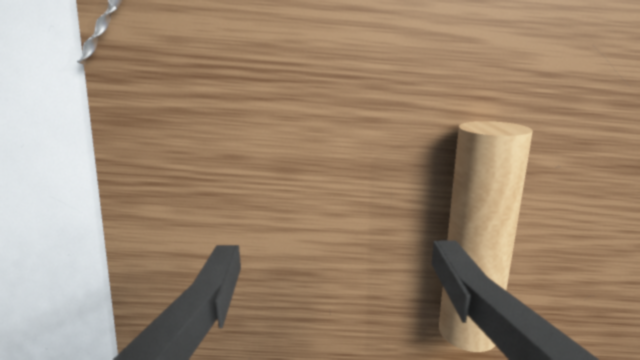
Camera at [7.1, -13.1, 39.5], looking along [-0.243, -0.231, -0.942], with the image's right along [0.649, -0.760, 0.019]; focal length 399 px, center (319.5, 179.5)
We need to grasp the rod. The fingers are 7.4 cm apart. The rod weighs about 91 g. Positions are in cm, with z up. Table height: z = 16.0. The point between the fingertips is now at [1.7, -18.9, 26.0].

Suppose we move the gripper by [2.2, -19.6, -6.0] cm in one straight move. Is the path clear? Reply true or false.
true
